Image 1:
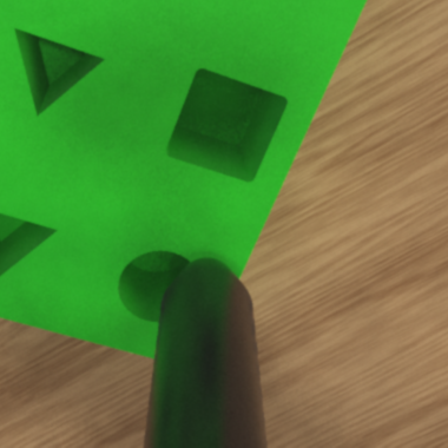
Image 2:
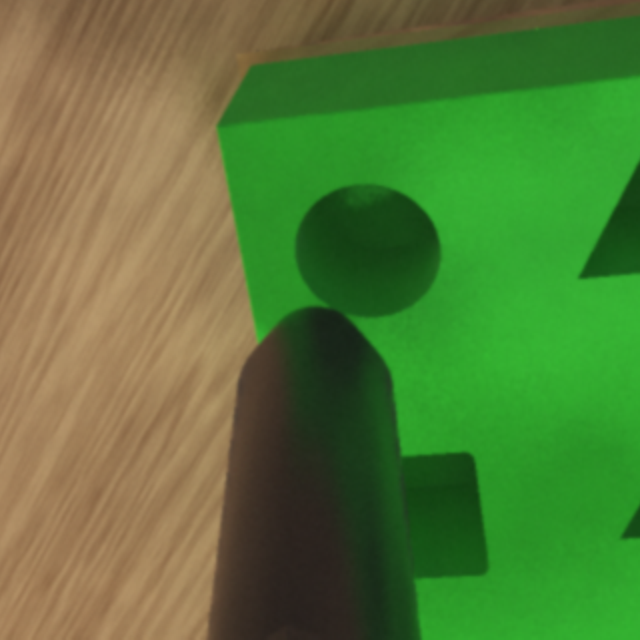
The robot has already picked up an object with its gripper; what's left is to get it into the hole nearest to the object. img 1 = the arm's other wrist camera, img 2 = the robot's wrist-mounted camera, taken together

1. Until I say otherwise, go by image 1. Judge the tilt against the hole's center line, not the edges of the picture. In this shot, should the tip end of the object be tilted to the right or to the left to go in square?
It should be tilted to the left.

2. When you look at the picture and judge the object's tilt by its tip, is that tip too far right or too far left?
The tip is too far right.

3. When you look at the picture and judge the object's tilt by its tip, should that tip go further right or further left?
The tip should go further left.

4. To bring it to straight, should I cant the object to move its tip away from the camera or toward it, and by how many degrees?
Tip toward the camera, 3.2°

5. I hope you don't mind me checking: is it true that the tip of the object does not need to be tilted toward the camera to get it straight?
No

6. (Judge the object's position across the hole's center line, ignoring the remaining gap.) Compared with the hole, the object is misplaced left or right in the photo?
Right

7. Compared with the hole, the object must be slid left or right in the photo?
Left

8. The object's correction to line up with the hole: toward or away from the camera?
Away

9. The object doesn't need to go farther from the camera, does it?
Yes, it does.
